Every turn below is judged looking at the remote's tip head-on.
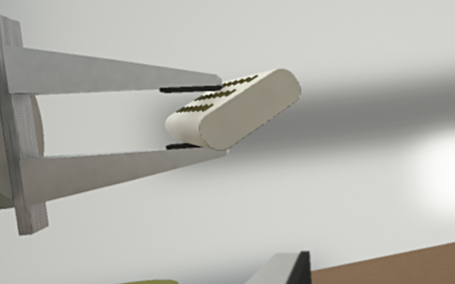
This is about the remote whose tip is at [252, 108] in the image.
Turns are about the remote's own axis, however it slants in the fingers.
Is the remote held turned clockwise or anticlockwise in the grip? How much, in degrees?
anticlockwise, 30°
